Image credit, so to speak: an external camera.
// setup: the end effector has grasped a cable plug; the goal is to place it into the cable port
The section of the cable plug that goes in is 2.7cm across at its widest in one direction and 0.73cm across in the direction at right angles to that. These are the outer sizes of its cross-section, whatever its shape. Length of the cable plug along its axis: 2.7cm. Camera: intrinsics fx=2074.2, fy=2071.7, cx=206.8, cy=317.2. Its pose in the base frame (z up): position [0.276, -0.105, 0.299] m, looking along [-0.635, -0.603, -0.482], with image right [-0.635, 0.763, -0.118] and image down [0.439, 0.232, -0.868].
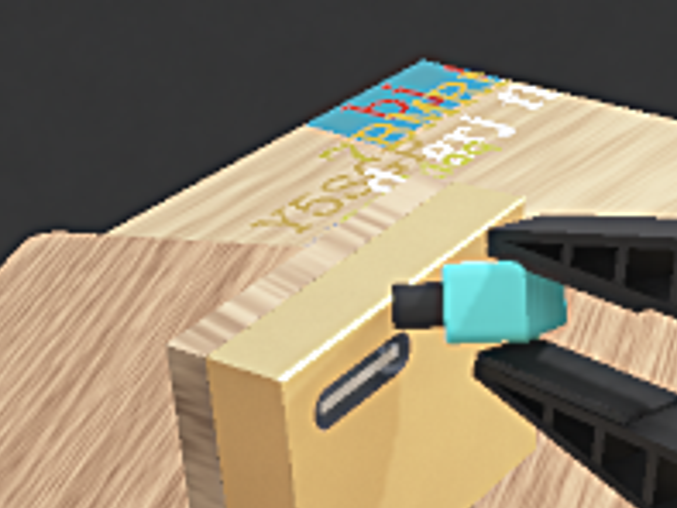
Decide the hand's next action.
Tilt the cable plug's tail end 19° down in the image and 27° towards the camera, pivoting on its leading end. Roll it 30° counterclockwise, as seen from its tail end. Move the cable plug 13.1 mm down in the image and 9.2 mm away from the camera. Then guide it straight in.

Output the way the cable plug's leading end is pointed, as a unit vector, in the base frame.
[0.53, -0.85, -0.01]

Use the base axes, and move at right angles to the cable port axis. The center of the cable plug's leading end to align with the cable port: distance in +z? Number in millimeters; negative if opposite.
-16.0

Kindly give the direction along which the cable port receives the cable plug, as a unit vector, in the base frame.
[0.00, -1.00, 0.00]

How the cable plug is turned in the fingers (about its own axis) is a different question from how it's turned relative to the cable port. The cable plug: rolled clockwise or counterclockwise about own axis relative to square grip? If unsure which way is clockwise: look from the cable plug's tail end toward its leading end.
Clockwise

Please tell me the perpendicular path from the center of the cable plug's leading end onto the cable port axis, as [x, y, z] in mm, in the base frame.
[0.4, 0.0, -16.0]
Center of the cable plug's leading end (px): [398, 307]
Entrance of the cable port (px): [363, 380]
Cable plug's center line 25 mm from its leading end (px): [554, 300]
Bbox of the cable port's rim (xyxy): [314, 331, 410, 430]
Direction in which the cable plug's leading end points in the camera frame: [-0.98, 0.04, 0.17]
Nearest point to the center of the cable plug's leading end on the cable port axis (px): [404, 392]
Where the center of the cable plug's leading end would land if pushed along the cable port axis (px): [357, 295]
